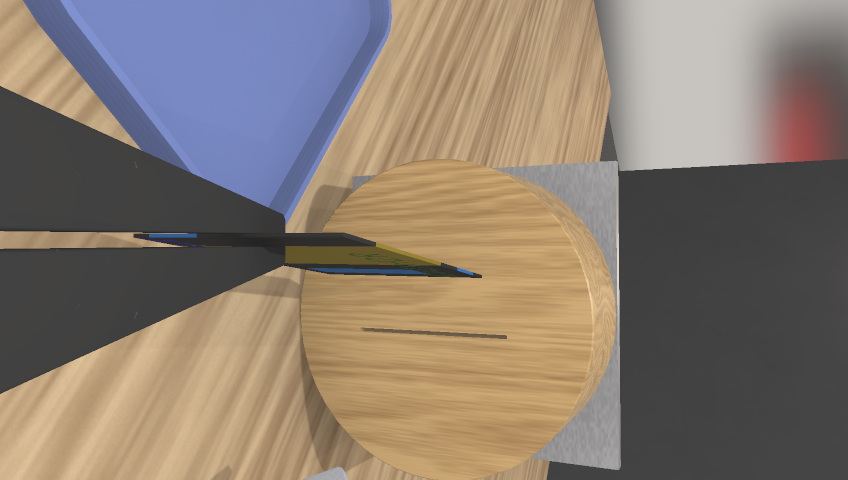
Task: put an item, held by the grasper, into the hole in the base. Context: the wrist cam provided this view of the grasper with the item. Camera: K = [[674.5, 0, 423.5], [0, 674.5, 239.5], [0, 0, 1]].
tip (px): x=402, y=274
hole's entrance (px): x=429, y=333
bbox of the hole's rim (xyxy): [362, 327, 503, 339]
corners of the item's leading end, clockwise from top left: x=334, y=271, x=478, y=275, x=477, y=277, x=333, y=274
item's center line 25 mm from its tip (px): x=366, y=266
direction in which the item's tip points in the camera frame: [0.39, 0.14, 0.91]
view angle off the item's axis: 25.3 deg
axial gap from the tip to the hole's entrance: 11 mm
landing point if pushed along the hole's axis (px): x=417, y=273
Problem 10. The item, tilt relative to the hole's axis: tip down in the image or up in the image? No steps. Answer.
down
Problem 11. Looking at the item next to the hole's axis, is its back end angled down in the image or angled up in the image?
up
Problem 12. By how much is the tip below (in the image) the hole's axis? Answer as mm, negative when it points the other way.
-20
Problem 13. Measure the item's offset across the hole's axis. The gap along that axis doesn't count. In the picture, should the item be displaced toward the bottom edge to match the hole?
Yes
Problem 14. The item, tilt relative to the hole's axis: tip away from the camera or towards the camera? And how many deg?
4.1 deg away
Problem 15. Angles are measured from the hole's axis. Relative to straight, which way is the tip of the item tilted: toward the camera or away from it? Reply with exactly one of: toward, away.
away
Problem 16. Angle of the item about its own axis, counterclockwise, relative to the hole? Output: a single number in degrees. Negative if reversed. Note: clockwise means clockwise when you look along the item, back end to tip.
-0.4
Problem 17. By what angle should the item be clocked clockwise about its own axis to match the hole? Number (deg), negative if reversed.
-0.4
